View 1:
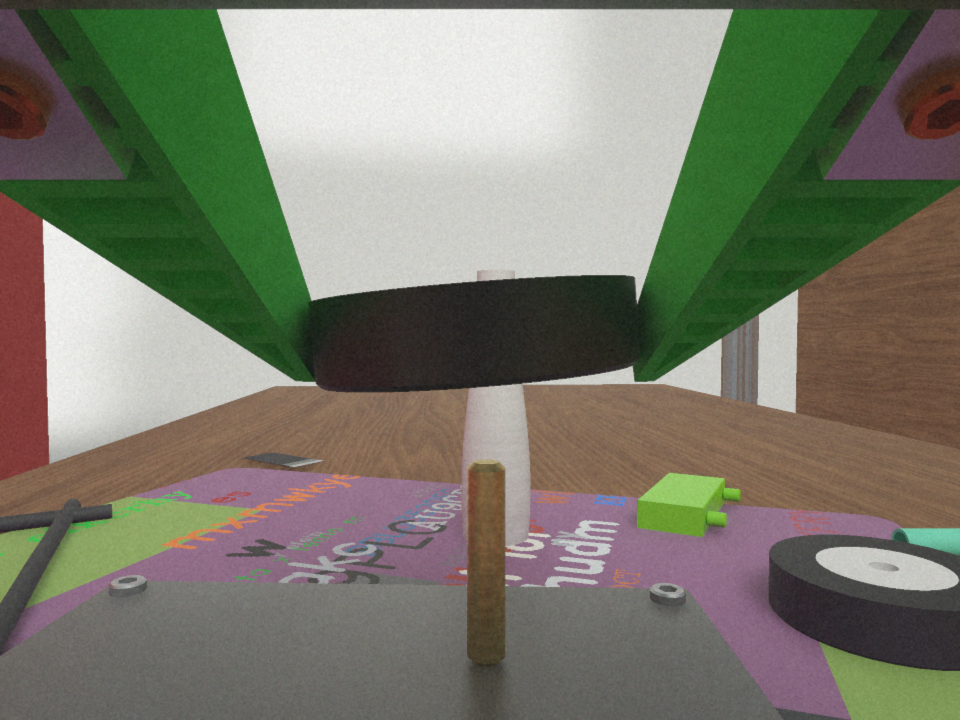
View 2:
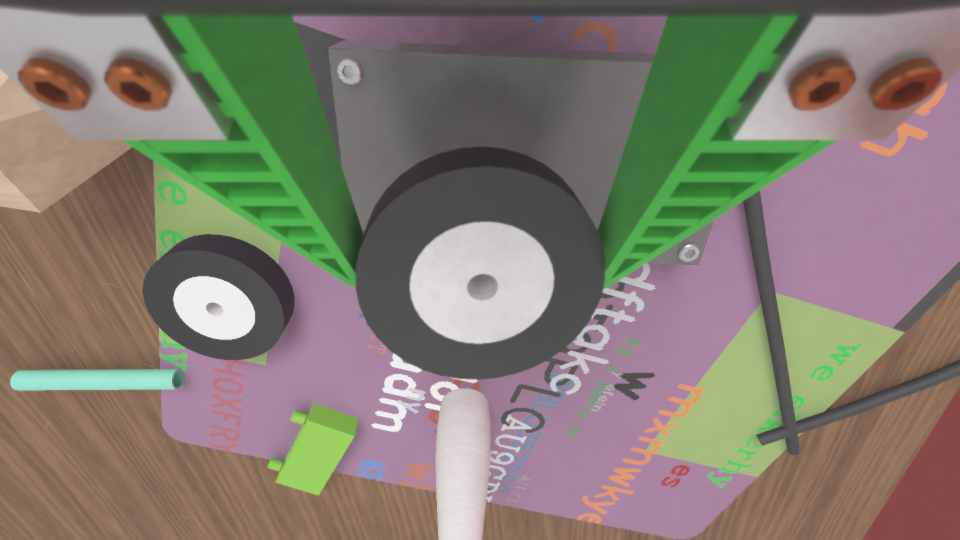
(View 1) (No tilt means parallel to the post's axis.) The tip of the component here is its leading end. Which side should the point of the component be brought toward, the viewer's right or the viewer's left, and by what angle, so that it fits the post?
The viewer's left, 4°
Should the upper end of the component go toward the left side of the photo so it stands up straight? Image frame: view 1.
No
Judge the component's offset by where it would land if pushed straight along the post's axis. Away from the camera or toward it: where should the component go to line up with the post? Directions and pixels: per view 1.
Toward it
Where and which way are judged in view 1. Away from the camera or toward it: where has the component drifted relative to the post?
Away from it
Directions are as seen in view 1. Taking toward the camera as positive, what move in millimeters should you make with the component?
4.0 mm
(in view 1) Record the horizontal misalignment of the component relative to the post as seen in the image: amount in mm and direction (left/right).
1.3 mm left
